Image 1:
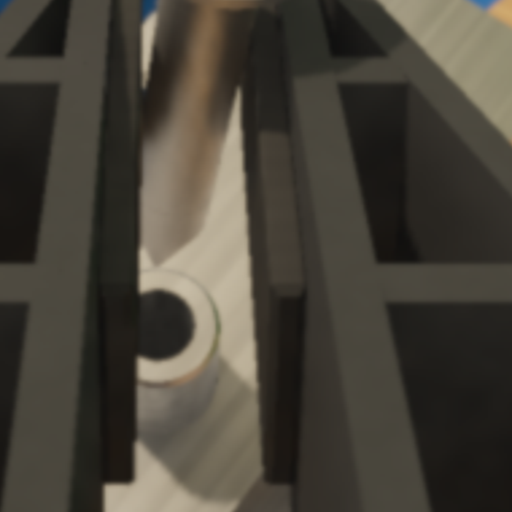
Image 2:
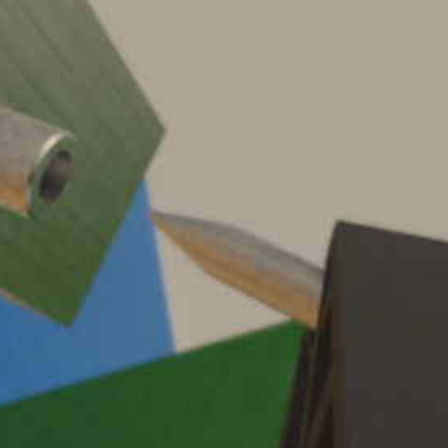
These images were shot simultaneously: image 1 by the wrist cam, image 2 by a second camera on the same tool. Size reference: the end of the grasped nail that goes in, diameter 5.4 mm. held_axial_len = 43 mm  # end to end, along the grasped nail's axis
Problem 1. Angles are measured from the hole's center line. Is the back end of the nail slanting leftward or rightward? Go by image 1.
It slants rightward.
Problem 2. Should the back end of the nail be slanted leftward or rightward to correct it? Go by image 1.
It should be slanted leftward.
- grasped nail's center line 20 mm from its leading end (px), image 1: (184, 121)
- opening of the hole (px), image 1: (157, 324)
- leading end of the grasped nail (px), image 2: (148, 213)
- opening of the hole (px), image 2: (55, 177)
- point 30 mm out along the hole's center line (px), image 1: (155, 127)
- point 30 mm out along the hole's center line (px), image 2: (333, 288)
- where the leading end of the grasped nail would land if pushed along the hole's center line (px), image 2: (56, 176)
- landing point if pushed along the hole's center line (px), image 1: (157, 322)
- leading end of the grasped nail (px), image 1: (157, 261)
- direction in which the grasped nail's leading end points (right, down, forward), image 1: [-0.09, 0.61, 0.79]
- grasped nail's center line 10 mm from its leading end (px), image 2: (239, 259)
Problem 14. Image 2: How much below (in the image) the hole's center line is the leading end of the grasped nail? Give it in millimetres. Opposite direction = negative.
-0.1
